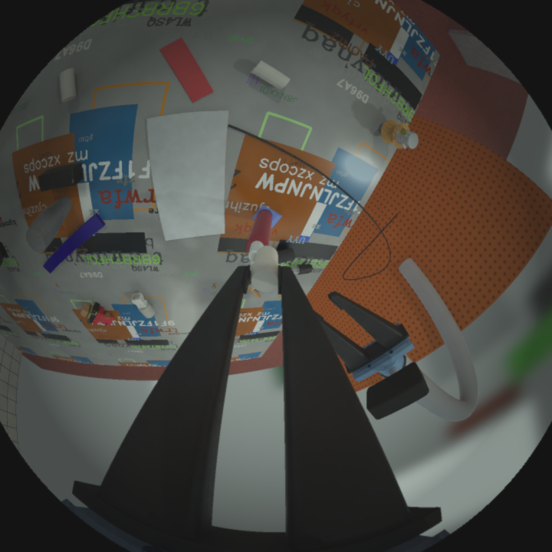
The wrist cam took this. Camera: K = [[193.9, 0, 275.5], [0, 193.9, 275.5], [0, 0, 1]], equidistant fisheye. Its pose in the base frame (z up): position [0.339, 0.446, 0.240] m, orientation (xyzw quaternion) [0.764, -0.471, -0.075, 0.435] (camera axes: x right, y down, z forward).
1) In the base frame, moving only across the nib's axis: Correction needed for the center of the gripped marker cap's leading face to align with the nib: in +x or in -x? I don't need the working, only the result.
-x
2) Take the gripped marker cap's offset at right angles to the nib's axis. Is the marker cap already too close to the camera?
Yes
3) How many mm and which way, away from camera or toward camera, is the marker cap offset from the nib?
9.3 mm toward the camera.
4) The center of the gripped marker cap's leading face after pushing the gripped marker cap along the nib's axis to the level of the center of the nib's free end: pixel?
(267, 254)
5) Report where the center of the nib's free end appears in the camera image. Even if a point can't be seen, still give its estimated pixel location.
(253, 263)
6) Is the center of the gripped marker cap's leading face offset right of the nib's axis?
Yes
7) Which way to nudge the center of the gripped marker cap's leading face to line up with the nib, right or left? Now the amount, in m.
Left, 0.0084 m
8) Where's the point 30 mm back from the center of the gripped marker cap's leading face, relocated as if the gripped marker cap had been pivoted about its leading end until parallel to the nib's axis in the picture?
(263, 281)
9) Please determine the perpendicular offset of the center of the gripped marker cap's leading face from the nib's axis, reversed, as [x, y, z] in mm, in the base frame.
[-11.7, 4.2, -1.3]
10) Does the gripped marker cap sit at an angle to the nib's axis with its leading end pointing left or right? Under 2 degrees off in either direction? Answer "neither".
neither
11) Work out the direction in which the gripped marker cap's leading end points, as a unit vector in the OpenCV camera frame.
[0.00, -0.55, 0.84]
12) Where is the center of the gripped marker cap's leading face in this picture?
(266, 255)
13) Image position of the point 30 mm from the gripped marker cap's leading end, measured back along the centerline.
(264, 280)
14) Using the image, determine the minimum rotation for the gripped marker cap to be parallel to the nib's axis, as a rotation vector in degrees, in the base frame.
[0, -2, 1]
